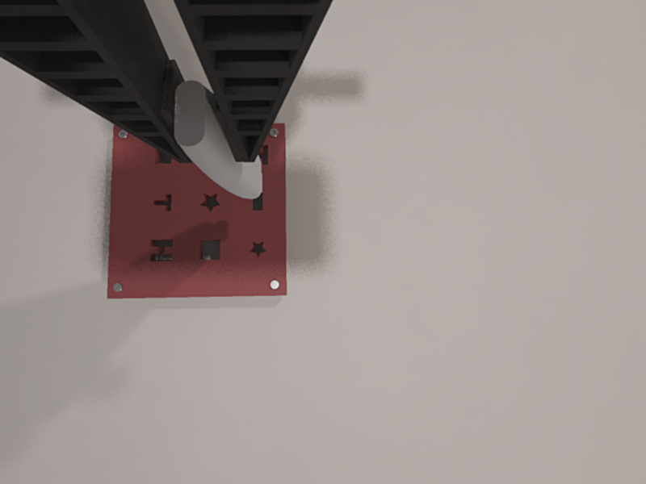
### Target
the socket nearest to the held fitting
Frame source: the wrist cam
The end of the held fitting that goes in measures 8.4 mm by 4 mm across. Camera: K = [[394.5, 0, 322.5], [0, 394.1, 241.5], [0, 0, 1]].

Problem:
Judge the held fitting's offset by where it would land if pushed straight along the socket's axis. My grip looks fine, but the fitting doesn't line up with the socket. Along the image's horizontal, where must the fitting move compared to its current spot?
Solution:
To the left of it.

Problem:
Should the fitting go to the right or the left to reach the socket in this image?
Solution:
The left

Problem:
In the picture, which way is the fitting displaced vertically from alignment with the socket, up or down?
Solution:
Up

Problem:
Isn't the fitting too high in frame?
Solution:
Yes

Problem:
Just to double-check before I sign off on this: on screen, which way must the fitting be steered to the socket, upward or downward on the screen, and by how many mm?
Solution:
Downward, 1.9 mm

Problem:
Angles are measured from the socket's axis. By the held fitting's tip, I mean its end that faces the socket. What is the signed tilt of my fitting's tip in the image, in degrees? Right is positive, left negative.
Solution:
6°

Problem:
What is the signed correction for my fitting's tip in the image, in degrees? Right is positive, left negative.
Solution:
-6°
